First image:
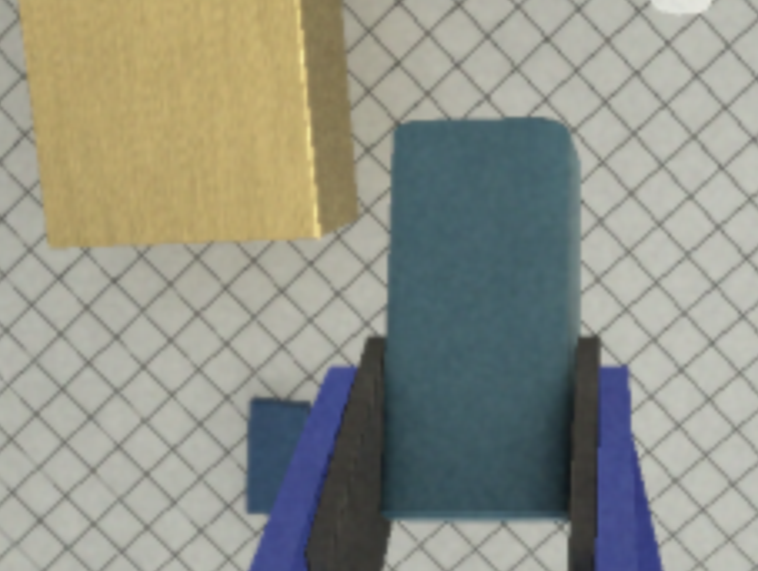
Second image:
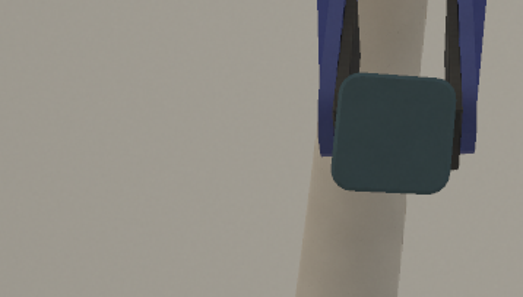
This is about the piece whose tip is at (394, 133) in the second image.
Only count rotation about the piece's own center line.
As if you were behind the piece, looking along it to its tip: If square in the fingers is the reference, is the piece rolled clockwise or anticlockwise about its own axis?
Anticlockwise
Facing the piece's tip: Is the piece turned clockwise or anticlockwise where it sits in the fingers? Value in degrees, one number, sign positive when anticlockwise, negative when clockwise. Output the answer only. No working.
-4
